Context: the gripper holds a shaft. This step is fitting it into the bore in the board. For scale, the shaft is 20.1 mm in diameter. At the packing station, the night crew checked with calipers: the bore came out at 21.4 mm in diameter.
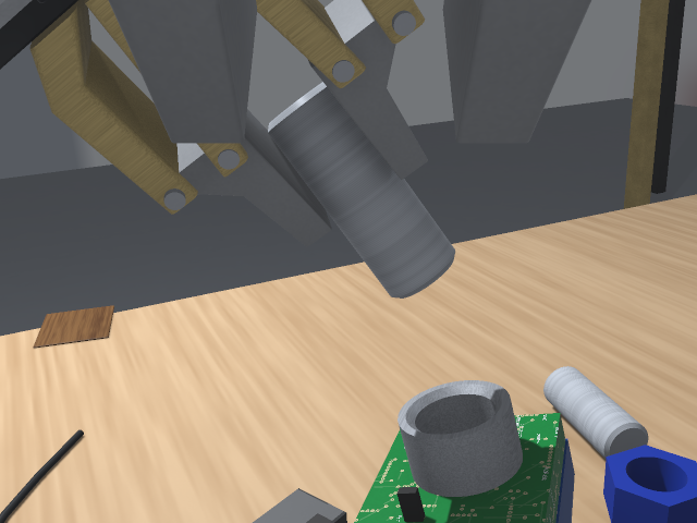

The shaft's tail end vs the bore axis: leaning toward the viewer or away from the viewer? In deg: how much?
Away, 2 degrees
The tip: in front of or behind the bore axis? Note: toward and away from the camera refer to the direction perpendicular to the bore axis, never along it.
Behind
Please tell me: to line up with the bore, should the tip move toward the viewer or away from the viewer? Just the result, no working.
Toward
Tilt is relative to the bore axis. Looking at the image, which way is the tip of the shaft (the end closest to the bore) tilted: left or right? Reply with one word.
right
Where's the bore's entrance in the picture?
(453, 407)
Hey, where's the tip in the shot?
(425, 277)
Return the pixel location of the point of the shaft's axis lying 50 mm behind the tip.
(306, 114)
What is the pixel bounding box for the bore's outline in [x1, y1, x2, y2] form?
[413, 387, 494, 429]
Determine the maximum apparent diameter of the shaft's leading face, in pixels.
67 px
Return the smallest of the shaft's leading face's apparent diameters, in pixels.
17 px
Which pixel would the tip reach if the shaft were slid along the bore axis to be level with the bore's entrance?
(454, 398)
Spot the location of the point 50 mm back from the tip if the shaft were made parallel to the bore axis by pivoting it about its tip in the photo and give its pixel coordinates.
(377, 79)
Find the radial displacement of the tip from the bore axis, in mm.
5.1 mm
